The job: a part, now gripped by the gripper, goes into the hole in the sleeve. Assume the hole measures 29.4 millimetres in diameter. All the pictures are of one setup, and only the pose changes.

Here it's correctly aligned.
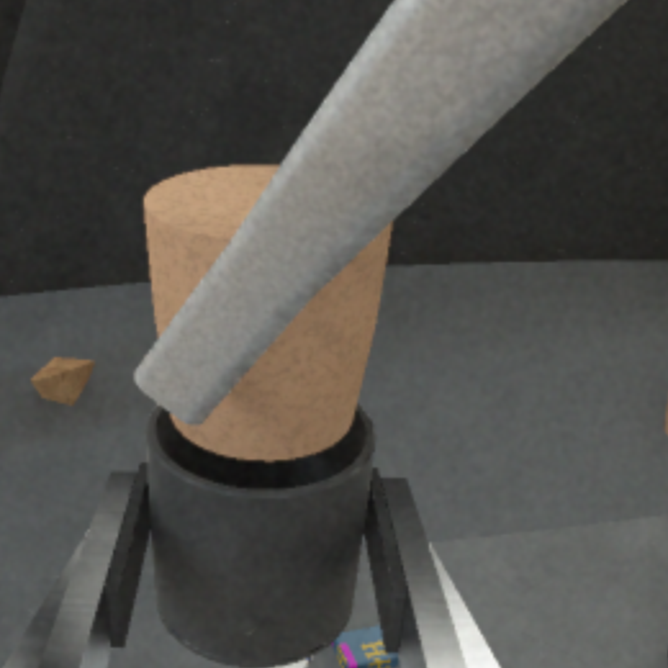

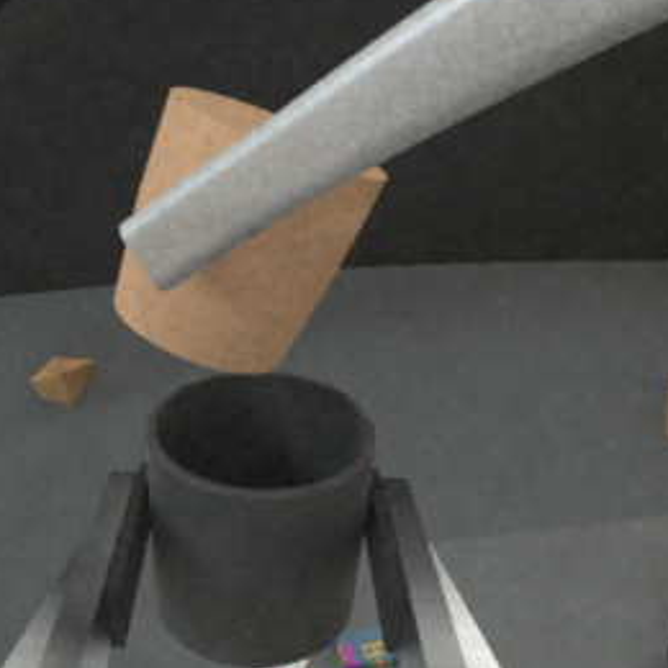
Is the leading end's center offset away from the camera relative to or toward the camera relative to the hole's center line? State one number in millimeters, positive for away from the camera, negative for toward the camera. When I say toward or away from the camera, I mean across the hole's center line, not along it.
+8.6

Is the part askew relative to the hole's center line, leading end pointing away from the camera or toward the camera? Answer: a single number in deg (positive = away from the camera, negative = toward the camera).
-4
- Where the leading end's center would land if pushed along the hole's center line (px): (199, 393)
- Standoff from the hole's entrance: 11.0 mm

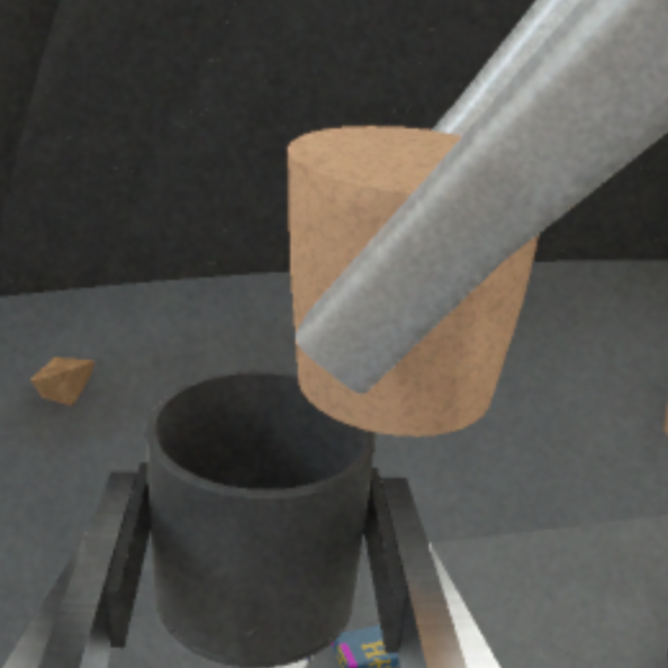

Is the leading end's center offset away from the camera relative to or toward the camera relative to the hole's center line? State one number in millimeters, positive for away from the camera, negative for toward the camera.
-2.9

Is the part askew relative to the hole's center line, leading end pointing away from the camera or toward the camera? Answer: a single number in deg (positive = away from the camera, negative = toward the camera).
0
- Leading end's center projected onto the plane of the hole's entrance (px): (386, 448)
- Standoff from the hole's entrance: 10.4 mm

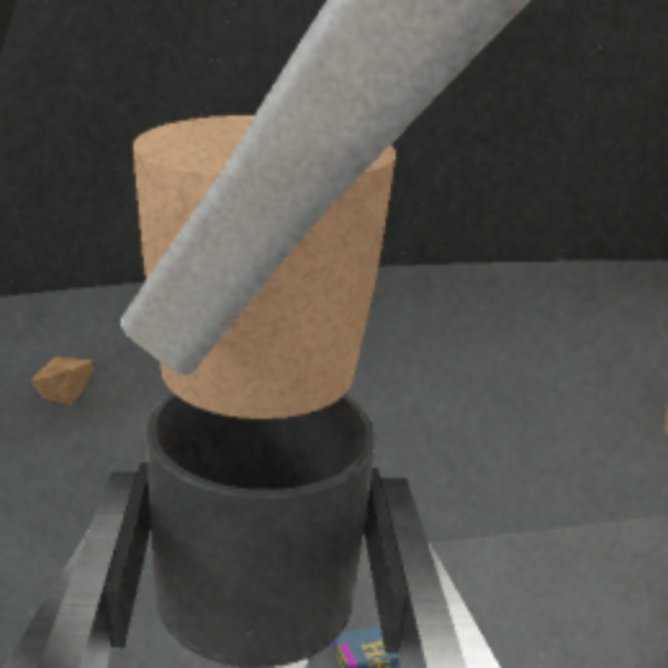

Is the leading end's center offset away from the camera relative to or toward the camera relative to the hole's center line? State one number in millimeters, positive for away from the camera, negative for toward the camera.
-2.0

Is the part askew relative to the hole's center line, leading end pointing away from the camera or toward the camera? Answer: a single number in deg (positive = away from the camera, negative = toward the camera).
0
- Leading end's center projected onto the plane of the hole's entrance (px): (255, 433)
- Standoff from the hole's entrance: 10.4 mm

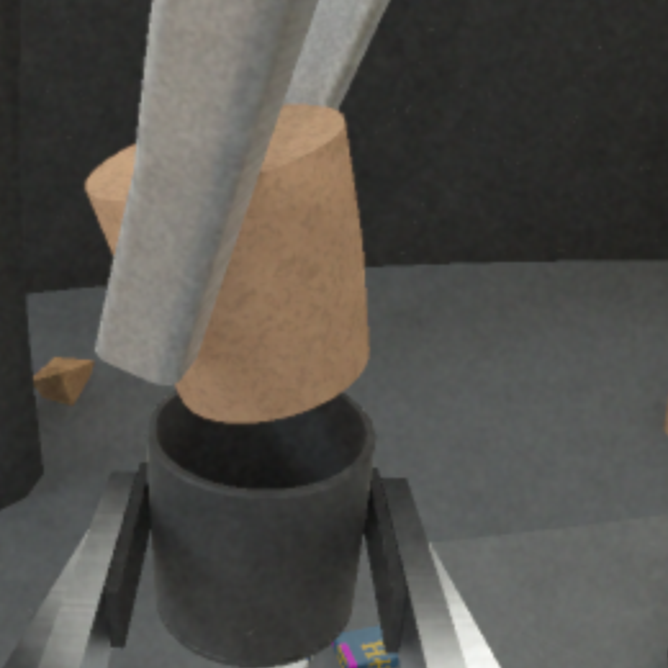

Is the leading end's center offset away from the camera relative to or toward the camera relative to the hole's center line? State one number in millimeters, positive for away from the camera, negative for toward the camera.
-3.1

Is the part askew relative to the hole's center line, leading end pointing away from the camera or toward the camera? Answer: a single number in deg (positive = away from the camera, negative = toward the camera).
+2
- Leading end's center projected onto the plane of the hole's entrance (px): (269, 438)
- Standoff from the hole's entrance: 11.4 mm

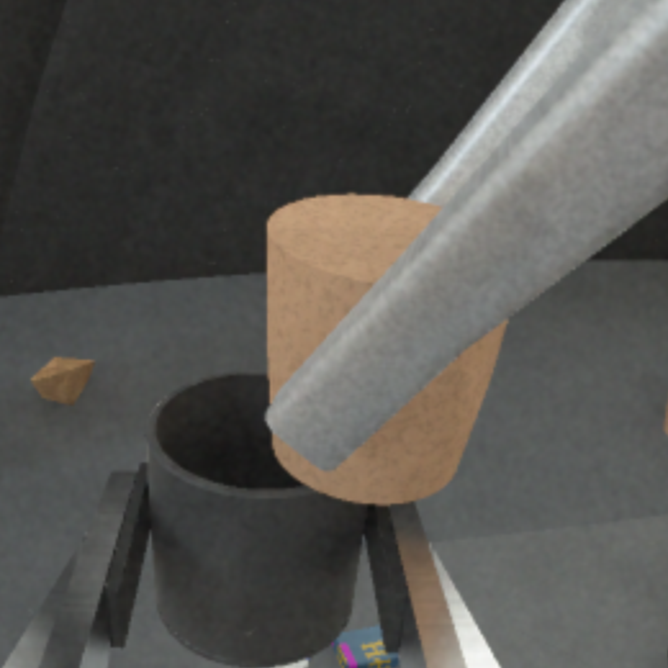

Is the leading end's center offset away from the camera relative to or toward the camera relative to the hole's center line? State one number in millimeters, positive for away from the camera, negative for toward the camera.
-4.2

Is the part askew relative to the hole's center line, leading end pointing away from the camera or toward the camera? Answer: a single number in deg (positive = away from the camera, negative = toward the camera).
0
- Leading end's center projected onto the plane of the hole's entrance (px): (365, 451)
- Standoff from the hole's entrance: 0.9 mm

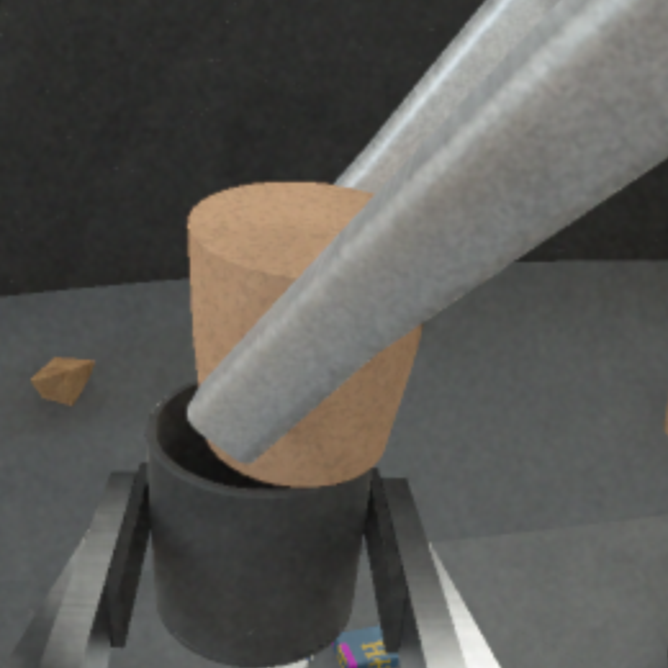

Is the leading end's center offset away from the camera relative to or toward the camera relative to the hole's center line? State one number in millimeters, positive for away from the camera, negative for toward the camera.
-1.5

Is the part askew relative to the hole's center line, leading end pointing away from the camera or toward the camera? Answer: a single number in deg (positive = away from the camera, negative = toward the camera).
+3
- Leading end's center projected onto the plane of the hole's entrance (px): (295, 433)
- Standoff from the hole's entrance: 0.9 mm

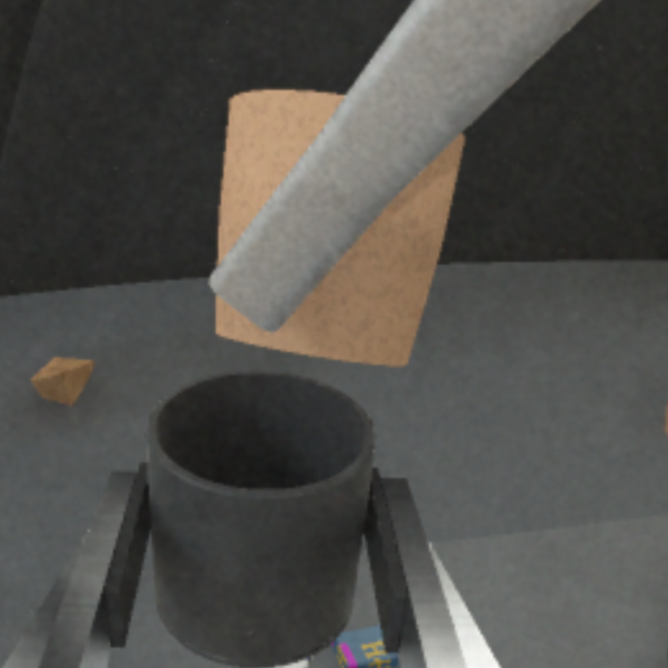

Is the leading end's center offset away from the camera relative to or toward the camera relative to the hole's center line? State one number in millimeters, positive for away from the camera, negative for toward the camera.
-1.4

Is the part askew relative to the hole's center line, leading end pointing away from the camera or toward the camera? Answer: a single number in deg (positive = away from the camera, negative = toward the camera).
-23
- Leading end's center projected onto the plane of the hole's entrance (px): (305, 433)
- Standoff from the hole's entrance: 13.5 mm
